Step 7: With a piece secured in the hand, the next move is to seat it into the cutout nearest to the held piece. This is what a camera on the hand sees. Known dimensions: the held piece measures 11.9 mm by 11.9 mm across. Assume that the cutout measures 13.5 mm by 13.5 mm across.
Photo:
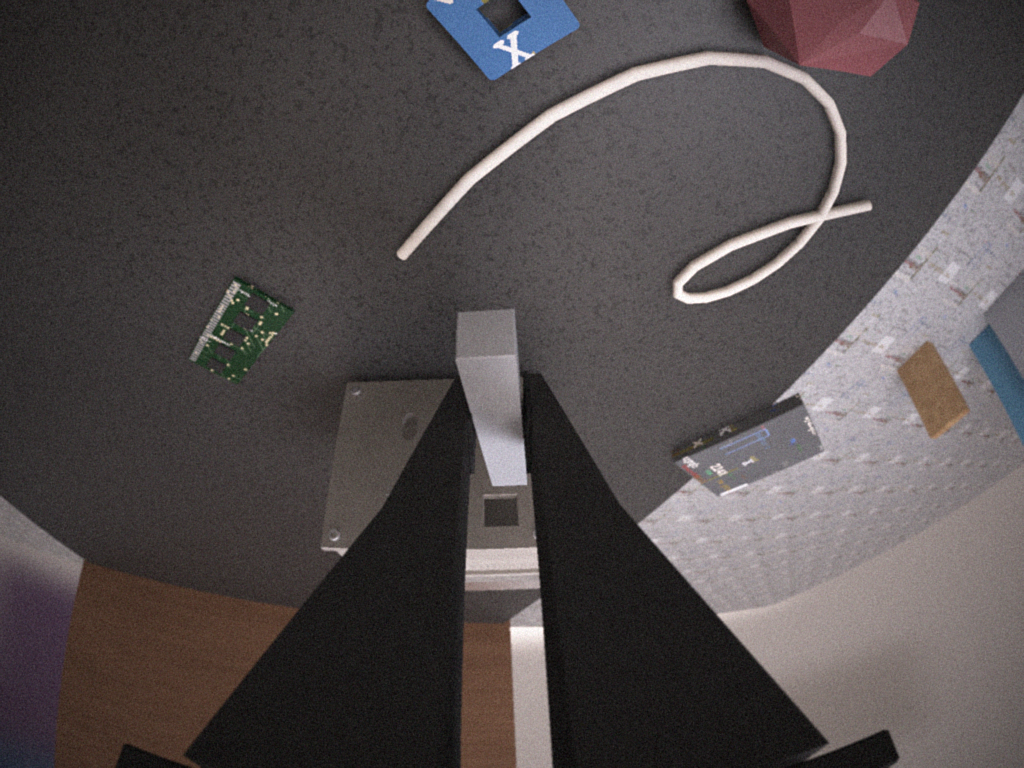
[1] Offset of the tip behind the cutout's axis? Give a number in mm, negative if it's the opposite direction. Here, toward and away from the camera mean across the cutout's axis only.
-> 2.4
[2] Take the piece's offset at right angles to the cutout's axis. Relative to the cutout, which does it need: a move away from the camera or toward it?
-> toward
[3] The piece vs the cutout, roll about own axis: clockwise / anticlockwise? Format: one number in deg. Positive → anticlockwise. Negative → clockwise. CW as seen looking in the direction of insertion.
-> -1
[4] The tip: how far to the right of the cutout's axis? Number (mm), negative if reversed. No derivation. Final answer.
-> 3.7
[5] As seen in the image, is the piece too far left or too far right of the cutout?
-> Too far right
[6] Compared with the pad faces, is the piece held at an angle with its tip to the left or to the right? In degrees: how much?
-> Right, 4°
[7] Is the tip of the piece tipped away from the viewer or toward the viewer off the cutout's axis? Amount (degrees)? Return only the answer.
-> Away, 8°
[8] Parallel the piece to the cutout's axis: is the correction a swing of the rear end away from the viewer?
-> Yes
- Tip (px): [509, 469]
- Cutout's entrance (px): [500, 510]
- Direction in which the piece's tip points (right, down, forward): [0.05, 0.49, 0.87]
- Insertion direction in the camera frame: [0.00, 0.61, 0.80]
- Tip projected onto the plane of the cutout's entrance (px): [509, 504]
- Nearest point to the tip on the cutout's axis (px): [498, 476]
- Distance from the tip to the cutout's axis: 4.4 mm
